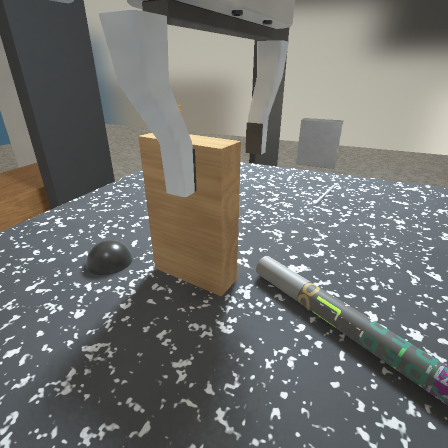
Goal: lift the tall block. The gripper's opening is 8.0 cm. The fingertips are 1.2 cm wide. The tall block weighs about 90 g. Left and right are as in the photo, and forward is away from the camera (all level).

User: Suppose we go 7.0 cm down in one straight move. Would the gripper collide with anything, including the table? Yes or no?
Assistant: Yes
